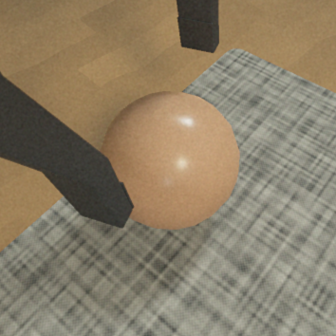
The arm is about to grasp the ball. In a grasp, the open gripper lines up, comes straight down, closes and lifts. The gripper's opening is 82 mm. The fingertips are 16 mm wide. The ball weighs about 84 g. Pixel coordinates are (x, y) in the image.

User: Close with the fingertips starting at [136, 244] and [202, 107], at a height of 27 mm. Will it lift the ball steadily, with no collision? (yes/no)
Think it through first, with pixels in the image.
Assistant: Way in: clear.
The fingers overlap it by 37 mm from their tips.
Width at the pads: 64 mm
Once gripped, the pads press on it head-on.
Weight: about 84 g
Center of mass: [171, 160], 1 mm horizontally from the middle of where it's gripped
The pads can hold that.
Answer: yes
